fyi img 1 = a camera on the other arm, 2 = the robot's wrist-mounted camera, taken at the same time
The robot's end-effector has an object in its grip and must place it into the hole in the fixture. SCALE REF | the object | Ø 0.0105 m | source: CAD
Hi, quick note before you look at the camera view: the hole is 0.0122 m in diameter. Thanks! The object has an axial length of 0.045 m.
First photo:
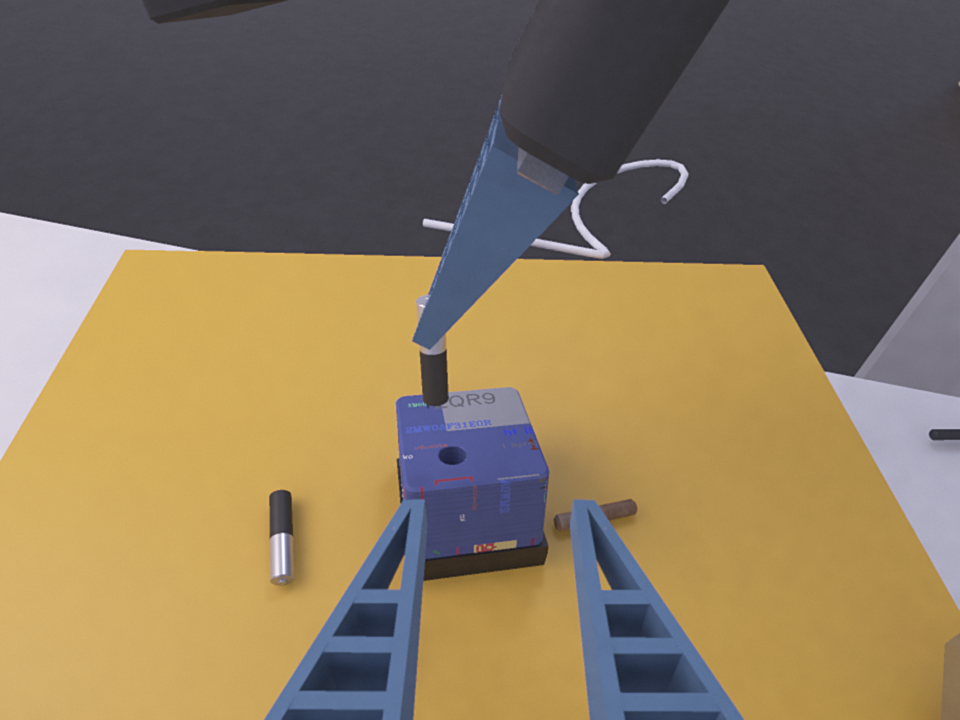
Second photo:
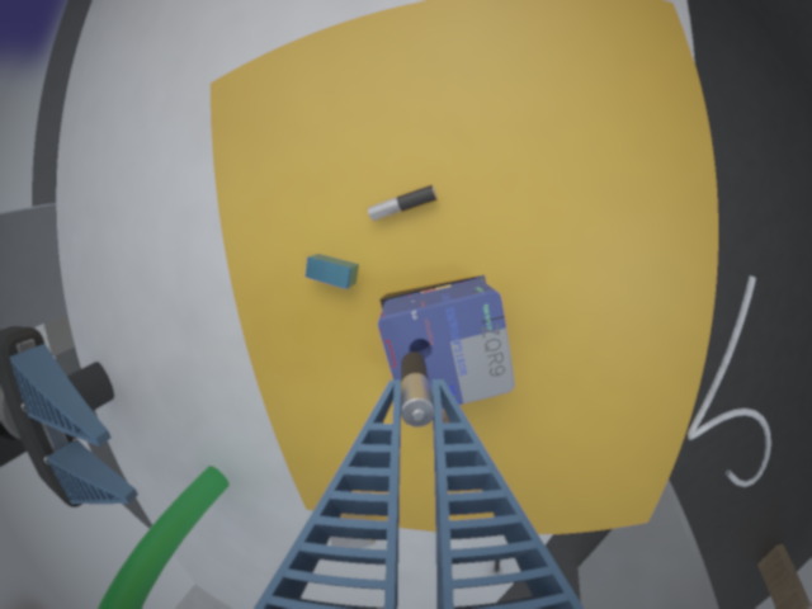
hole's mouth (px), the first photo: (452, 454)
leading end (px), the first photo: (435, 399)
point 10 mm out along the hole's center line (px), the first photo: (452, 436)
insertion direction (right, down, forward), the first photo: [-0.02, 0.85, 0.53]
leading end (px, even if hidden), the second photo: (413, 362)
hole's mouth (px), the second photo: (420, 349)
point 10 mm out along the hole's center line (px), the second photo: (420, 356)
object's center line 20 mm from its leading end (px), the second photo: (415, 382)
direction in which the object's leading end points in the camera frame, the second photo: [-0.01, -0.20, 0.98]
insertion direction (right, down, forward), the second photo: [0.02, -0.23, 0.97]
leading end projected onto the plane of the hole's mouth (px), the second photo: (412, 338)
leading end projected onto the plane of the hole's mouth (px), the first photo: (437, 460)
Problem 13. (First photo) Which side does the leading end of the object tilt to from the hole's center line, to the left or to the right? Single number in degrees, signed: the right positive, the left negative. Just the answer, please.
2
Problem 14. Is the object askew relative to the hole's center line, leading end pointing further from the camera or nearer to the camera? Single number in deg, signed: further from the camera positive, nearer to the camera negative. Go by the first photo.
-2
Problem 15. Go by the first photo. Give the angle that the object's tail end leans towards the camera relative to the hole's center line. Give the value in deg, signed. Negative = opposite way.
-2
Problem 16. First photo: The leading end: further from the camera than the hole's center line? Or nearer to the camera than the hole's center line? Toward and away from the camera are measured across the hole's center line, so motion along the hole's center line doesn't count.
nearer
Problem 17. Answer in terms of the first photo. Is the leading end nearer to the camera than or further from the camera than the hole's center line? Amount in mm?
3 mm nearer
